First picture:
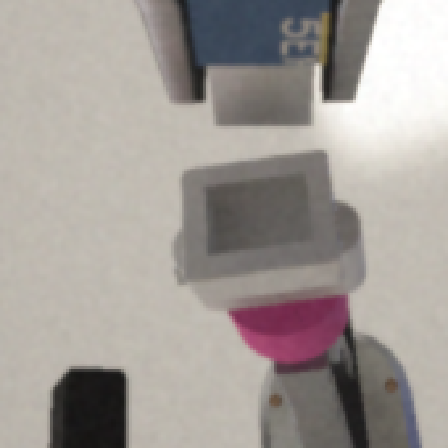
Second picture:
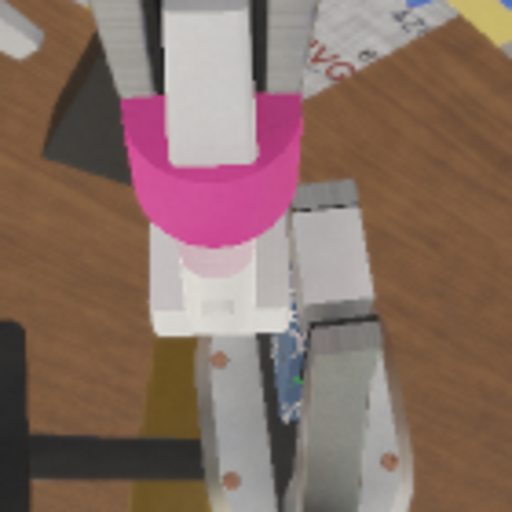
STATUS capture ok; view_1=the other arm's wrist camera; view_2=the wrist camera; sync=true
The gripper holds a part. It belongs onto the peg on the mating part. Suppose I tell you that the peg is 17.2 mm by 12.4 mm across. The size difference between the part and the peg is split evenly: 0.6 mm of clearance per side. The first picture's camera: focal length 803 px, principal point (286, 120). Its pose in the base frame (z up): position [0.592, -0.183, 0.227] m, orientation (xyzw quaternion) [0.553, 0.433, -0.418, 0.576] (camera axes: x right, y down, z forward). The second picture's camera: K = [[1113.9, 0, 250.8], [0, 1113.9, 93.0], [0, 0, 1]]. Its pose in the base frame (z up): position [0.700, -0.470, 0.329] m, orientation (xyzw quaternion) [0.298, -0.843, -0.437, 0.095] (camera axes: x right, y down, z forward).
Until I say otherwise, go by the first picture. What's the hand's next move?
Swing the part's back end 8 degrees to the left, pivoting on its leading end. Roll it 5 degrees anticlockwise, as seen from its back end. Shift the part 2.1 mm to the right and 19.9 mm further from the camera. Then push it straight on.
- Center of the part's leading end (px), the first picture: (257, 212)
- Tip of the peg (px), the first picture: (263, 98)
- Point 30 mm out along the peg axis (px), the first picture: (266, 179)
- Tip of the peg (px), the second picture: (332, 254)
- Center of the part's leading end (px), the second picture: (220, 260)
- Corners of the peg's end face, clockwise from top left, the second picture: (291, 213), (358, 206), (374, 297), (304, 305)
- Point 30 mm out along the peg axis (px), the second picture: (345, 190)
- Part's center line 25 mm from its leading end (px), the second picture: (216, 186)
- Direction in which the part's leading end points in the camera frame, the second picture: [0.00, 0.57, 0.82]
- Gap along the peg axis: 6.8 mm
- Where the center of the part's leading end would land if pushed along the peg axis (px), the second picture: (221, 272)
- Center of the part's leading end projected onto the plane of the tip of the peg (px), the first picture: (256, 194)
